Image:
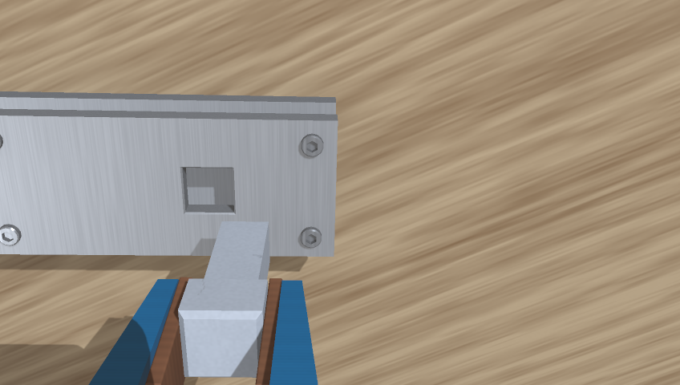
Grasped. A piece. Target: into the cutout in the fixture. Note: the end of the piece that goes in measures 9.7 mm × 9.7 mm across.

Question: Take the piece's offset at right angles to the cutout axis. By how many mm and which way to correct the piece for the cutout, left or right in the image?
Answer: 10.5 mm left
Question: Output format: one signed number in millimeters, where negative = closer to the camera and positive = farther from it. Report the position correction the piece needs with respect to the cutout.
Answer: -2.7
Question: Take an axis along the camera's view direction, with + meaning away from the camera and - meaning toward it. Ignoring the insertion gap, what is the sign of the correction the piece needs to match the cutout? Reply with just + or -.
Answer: -
